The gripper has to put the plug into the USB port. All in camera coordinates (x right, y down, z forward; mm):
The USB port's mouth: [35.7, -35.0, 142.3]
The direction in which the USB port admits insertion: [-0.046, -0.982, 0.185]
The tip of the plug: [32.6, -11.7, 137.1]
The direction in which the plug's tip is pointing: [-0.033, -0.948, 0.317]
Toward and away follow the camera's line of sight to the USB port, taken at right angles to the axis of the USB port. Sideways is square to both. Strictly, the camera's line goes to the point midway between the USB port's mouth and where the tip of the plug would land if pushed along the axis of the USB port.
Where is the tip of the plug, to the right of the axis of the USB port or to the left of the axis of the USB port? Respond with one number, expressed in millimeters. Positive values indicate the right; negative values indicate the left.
-3.8

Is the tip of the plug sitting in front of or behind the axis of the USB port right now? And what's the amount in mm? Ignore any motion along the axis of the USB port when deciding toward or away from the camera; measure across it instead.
in front, 1.9 mm

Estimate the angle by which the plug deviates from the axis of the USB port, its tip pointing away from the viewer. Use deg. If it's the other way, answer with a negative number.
8

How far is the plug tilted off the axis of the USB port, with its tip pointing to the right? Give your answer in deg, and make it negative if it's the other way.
-1
